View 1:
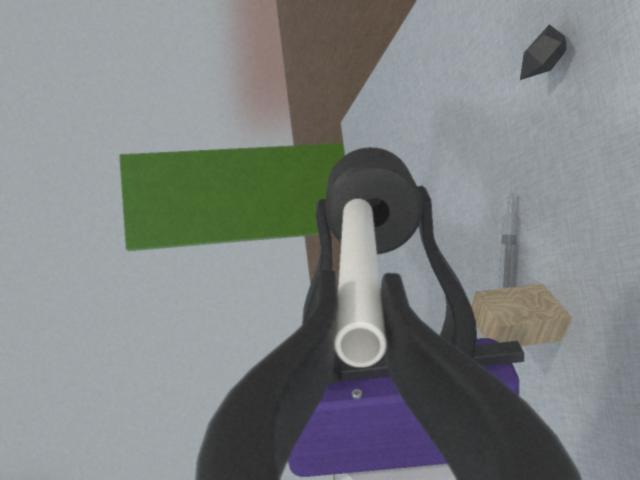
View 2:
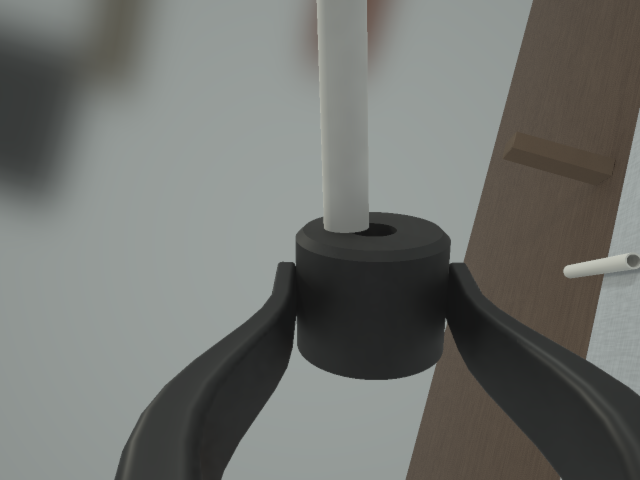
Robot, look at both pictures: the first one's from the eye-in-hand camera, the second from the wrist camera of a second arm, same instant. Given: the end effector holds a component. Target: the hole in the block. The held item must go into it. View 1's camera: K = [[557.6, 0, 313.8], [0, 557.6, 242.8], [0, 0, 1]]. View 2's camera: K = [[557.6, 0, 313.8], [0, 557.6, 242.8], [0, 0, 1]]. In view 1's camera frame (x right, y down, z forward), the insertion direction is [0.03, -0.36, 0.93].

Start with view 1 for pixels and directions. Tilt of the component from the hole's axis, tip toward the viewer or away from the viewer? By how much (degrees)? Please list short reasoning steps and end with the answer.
Tip at (357,212)
50 mm back along its center line: (358,260)
If it were straight, that would be at (364,264)
The difference has a component of 4.2 px toward the viewer
At about 3.09 px/mm, that's 4.2 / 3.09 = 1.4 mm
Its back end leans asin(1.4 / 50) = 2° that way, so its tip points away from the viewer
Answer: 2° away
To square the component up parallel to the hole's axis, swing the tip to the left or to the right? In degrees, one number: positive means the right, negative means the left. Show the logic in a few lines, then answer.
Tip at (357,212)
50 mm back along its center line: (358,260)
If it were straight, that would be at (364,264)
The difference has a component of 5.0 px to the left
At about 3.37 px/mm, that's 5.0 / 3.37 = 1.5 mm
Its back end leans asin(1.5 / 50) = 2° that way, so its tip points to the right
Answer: -2
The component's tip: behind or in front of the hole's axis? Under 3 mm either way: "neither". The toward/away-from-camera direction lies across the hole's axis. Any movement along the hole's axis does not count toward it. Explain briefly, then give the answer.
View 1: tip at (357,212), hole at (374,212)
View 2: tip at (346,227), hole at (372,229)
Let g be the gap along the axis, d the offset away from view 1's camera, and s the offset to the right in view 1
s ≈ -6.2 mm
In view 1 it looks -1.4 mm out along the axis: 0.31 g + 0.95 d + 0.04 s = -1.4
In view 2 it looks 0.5 mm out along the axis: 0.96 g - 0.27 d + 0.04 s = 0.5
Solving: g = 0.4 mm, d = -1.3 mm
Answer: neither
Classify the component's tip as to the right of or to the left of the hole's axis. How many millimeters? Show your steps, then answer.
Tip at (357,212), hole at (374,212)
Gap along the axis ≈ 0.4 mm
Pushed straight in, it lands at (357,212)
Its miss has a component of 16.3 px to the left
Scale that way ≈ 2.63 px/mm
Offset = 16.3 / 2.63 = 6.2 mm
Answer: 6.2 mm left
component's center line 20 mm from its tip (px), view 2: (344,143)
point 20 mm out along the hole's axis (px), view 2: (374,146)
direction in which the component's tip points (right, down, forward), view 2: [0.04, 0.96, 0.28]
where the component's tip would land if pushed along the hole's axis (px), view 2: (346,228)
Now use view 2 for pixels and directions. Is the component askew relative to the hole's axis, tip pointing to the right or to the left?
right
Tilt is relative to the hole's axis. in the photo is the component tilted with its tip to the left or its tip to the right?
right
